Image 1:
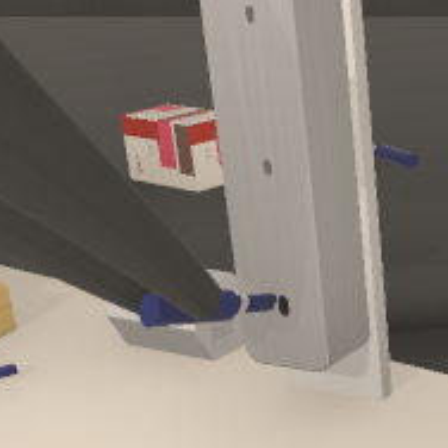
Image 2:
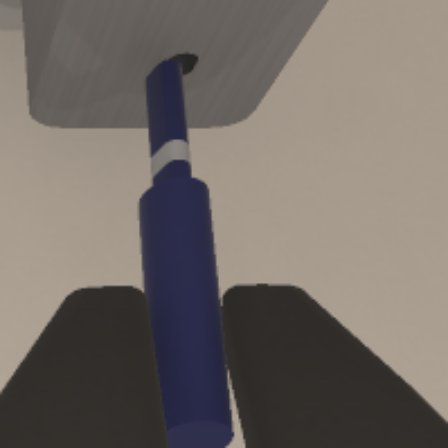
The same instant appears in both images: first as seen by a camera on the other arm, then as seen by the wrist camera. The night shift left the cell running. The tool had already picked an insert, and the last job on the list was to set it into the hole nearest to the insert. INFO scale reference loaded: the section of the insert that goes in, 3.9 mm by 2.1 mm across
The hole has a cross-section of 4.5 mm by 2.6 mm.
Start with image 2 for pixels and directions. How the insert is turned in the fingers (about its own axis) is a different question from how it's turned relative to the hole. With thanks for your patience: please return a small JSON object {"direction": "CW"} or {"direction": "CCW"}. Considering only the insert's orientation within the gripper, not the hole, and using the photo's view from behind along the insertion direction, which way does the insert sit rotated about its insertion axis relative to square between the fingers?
{"direction": "CW"}
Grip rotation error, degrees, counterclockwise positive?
-31°
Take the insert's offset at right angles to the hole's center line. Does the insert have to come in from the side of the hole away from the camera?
No
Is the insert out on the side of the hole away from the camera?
No
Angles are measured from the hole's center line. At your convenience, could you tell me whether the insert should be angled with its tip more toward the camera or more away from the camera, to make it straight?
Toward
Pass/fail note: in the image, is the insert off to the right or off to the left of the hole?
Off to the left
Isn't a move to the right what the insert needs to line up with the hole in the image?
Yes
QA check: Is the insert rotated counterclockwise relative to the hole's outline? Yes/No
No
